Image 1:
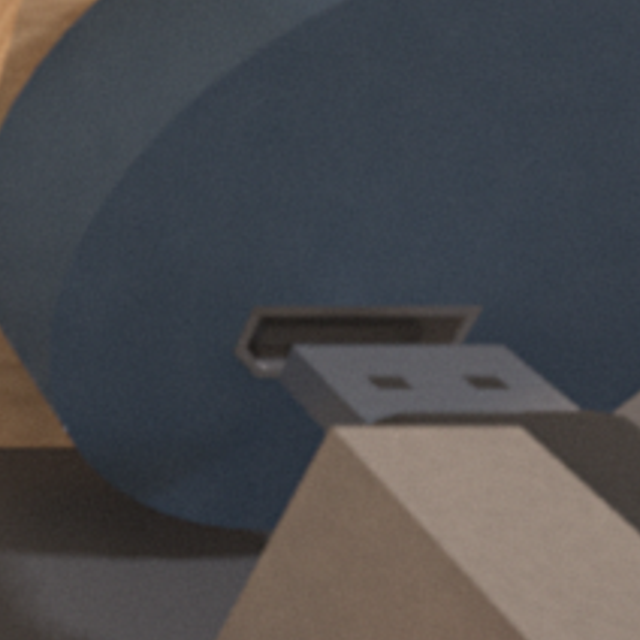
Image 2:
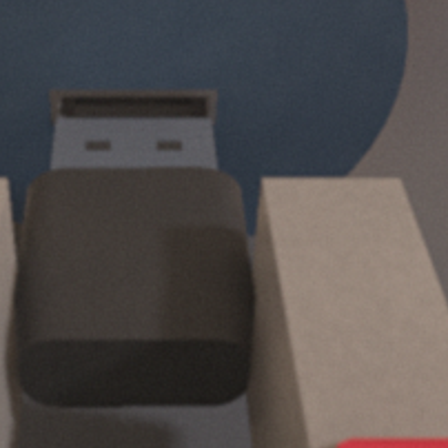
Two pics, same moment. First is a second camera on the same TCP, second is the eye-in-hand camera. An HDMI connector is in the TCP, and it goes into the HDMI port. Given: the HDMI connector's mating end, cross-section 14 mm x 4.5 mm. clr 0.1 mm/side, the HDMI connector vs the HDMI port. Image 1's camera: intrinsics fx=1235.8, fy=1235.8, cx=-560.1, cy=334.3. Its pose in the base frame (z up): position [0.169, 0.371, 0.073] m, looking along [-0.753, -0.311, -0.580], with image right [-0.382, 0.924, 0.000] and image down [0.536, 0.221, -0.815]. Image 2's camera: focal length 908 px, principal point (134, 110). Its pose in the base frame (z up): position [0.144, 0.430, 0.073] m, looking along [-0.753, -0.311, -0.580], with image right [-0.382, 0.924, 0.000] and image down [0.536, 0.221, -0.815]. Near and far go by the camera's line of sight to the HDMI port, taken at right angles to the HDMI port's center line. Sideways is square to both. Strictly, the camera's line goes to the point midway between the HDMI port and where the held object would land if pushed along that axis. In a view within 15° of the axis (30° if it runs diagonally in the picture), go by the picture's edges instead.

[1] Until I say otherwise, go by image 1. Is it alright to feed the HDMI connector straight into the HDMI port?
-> Yes. It's lined up and straight, so slide it straight in.

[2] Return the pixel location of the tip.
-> (380, 370)

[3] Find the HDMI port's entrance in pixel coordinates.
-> (349, 342)

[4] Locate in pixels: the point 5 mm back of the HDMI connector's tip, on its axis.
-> (429, 417)

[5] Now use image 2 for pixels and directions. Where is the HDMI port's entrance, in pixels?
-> (133, 116)

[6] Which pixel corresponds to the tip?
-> (133, 137)

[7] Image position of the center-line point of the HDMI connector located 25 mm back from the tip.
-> (134, 353)

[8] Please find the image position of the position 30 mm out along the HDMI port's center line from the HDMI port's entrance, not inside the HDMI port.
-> (133, 372)

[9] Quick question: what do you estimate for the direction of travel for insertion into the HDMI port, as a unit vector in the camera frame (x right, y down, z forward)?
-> [0.00, -0.58, 0.81]

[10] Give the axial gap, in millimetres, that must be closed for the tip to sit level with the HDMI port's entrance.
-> 3 mm

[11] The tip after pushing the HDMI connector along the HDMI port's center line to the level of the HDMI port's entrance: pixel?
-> (133, 115)

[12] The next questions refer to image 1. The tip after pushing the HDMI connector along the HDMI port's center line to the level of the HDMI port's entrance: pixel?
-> (350, 341)
